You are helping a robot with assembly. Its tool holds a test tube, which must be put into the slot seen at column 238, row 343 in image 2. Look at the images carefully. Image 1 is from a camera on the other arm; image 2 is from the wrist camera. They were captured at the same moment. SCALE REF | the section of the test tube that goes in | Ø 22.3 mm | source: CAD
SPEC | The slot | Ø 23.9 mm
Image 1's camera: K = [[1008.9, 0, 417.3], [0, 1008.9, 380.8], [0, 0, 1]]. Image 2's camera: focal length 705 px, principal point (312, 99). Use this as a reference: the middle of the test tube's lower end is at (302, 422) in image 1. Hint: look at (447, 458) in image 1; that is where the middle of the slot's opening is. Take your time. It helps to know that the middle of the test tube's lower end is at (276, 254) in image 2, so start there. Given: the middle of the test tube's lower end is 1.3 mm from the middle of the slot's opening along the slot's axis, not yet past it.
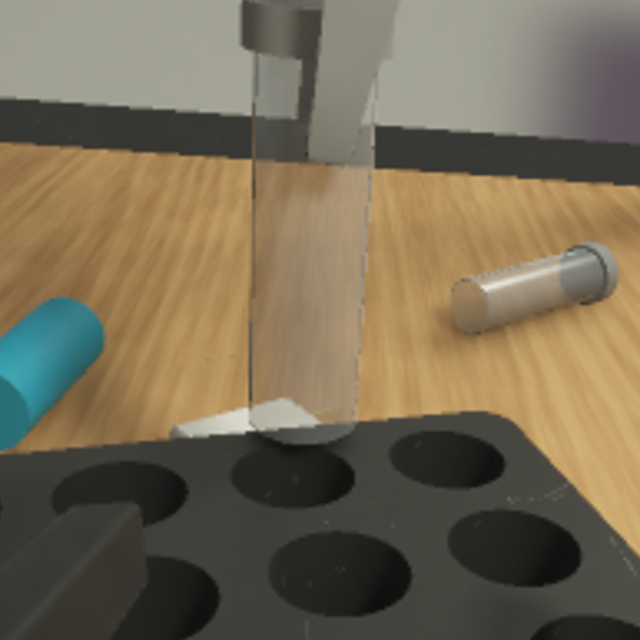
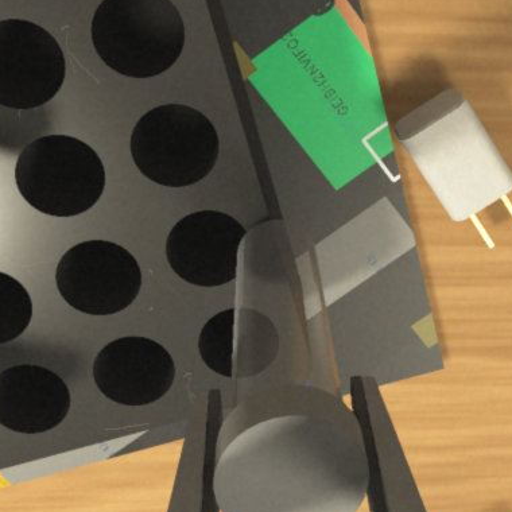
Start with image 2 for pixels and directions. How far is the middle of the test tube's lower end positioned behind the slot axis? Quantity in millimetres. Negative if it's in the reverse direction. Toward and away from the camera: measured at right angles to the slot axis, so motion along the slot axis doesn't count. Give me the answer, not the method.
-29.4
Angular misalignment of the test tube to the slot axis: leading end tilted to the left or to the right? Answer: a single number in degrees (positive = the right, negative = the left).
0
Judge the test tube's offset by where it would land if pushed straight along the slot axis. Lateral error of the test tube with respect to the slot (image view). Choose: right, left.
Right
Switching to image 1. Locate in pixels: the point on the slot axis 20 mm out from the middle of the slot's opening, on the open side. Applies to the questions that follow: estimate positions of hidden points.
(457, 368)
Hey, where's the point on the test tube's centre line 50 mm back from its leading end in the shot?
(311, 187)
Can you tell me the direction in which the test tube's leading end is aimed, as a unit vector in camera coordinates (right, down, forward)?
[-0.08, 0.90, 0.42]
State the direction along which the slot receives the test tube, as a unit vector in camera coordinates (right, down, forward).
[-0.08, 0.90, 0.42]
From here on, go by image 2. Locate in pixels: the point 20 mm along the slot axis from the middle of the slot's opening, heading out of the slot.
(237, 387)
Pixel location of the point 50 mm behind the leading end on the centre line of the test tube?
(284, 363)
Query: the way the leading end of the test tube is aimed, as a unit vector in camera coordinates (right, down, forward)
[-0.08, -0.26, 0.96]
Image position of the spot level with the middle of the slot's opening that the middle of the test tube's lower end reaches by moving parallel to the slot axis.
(276, 252)
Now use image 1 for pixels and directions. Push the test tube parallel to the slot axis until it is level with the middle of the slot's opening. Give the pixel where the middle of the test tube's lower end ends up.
(301, 428)
